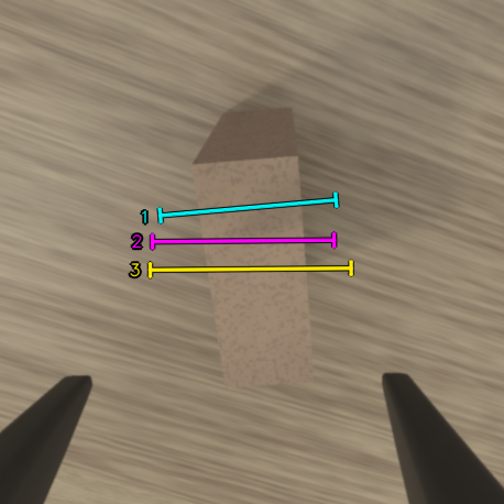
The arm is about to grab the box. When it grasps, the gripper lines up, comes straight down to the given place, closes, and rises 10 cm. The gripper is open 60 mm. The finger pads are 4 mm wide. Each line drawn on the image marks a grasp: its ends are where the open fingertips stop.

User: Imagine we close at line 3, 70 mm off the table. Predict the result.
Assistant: It's held firmly, and lifts cleanly.
